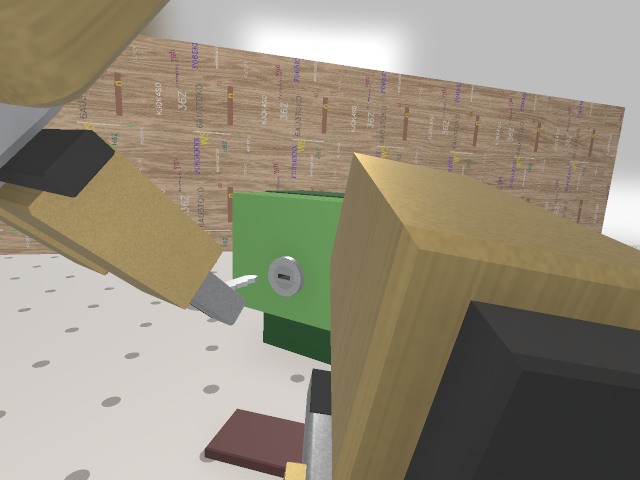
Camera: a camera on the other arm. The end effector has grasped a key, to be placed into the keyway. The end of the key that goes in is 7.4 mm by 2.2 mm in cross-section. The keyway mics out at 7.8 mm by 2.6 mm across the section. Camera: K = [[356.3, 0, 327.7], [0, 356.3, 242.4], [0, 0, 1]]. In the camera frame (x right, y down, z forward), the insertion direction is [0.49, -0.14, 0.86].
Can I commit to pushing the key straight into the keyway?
No. Swing the key's rear end 4° towards the camera, pivoting on its leading end. Shift the key 4 mm down in the image. Then push it straight in.

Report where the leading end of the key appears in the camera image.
[255, 277]

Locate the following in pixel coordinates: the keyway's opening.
[283, 277]

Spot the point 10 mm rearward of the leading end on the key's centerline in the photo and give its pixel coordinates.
[240, 282]

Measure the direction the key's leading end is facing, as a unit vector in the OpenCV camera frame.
[0.54, -0.16, 0.83]

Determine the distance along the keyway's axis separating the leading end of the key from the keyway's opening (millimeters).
21

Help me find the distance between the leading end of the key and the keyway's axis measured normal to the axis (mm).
4
